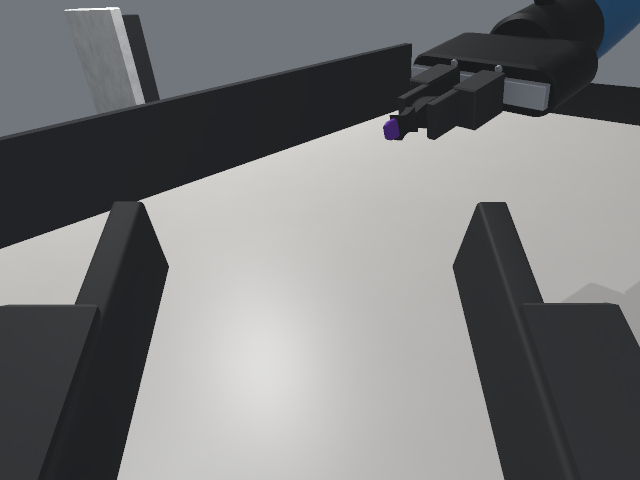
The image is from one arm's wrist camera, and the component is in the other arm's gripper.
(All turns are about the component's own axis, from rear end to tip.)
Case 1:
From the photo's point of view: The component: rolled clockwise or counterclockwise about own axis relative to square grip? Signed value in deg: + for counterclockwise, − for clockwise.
9.8
